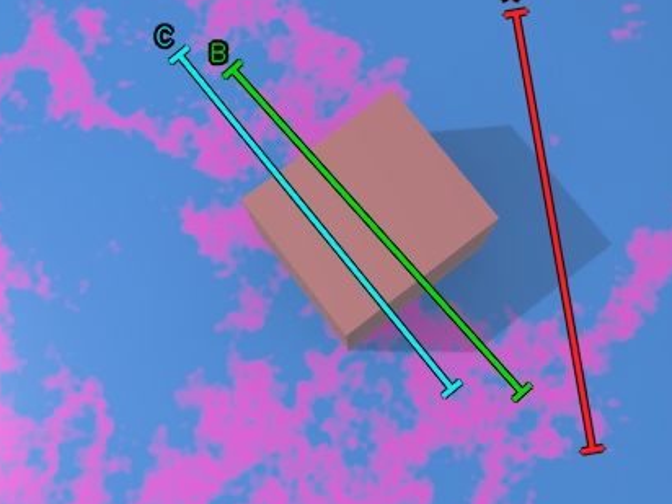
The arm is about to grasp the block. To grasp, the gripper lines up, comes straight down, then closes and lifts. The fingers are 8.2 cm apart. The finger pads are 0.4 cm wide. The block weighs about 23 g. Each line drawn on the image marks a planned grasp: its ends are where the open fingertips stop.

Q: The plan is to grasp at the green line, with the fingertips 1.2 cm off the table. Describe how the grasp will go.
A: It's held firmly, and lifts cleanly.
